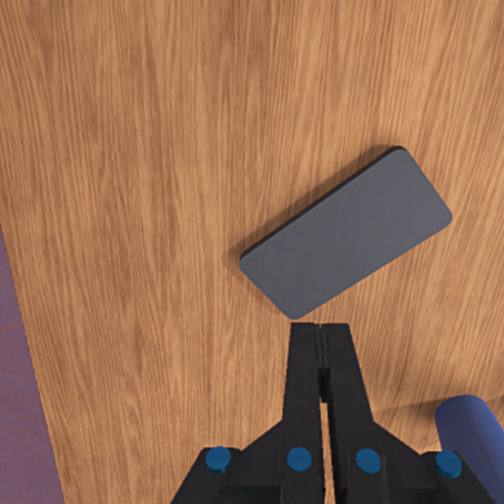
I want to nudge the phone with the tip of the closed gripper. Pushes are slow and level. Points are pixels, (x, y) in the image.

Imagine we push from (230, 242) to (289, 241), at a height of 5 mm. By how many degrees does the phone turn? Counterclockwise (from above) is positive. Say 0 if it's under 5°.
14
